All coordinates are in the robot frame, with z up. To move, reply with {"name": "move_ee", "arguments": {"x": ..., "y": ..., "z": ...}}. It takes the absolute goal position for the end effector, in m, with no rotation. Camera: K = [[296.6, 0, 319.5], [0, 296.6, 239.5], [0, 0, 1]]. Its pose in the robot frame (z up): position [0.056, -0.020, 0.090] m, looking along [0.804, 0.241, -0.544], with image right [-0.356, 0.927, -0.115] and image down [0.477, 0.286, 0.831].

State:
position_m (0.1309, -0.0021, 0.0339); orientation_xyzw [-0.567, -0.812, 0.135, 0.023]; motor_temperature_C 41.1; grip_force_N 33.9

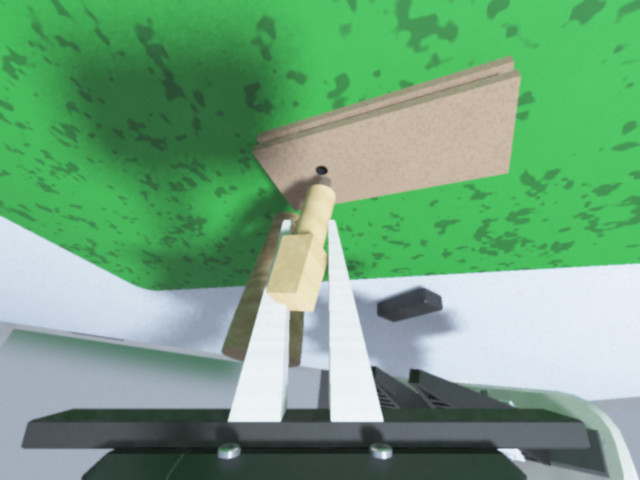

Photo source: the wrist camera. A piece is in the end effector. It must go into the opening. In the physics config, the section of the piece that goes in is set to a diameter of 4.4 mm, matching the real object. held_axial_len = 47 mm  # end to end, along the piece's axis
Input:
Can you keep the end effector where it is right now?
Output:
{"name": "move_ee", "arguments": {"x": 0.1309, "y": -0.0021, "z": 0.0339}}

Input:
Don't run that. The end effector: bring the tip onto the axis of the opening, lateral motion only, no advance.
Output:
{"name": "move_ee", "arguments": {"x": 0.1317, "y": -0.0039, "z": 0.0339}}
